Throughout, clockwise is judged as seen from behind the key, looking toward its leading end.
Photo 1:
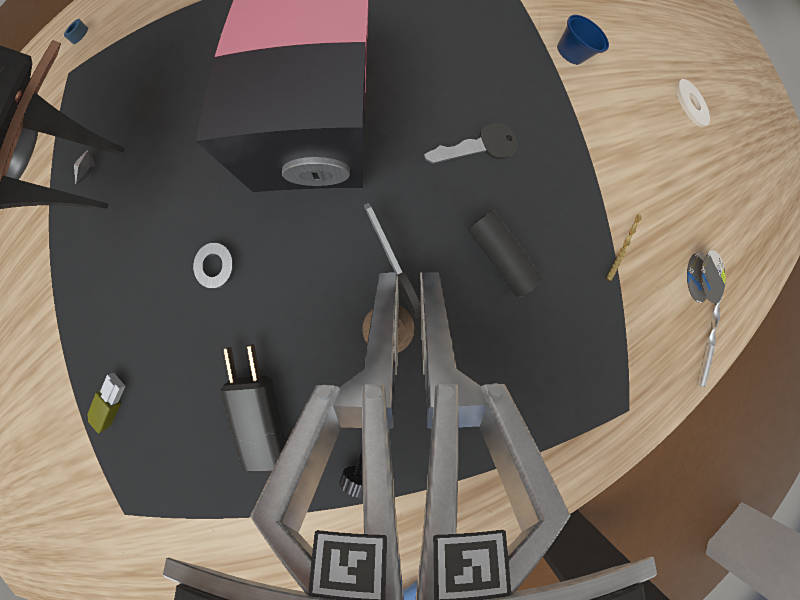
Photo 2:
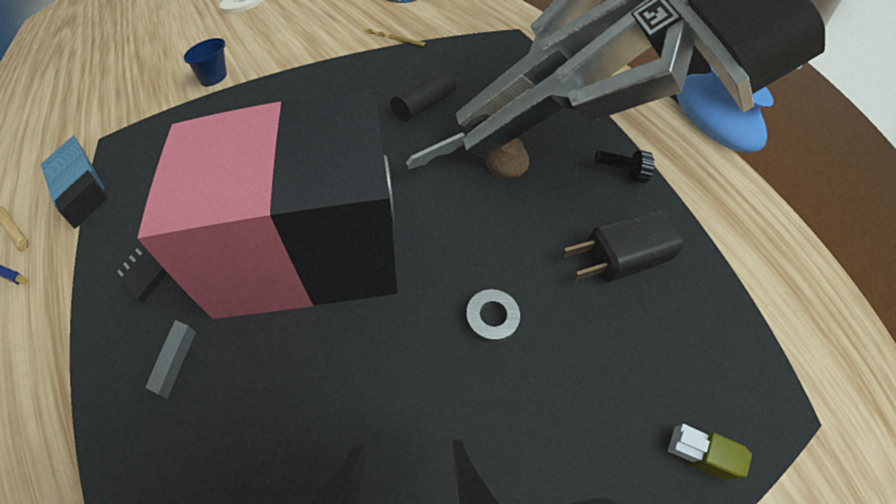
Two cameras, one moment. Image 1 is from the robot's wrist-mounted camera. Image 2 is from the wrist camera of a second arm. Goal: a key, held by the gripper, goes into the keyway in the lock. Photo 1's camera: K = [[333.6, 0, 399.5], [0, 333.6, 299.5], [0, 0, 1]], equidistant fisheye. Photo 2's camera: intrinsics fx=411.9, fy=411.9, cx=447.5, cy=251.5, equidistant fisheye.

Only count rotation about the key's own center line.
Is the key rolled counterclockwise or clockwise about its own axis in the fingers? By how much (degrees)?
7 degrees clockwise
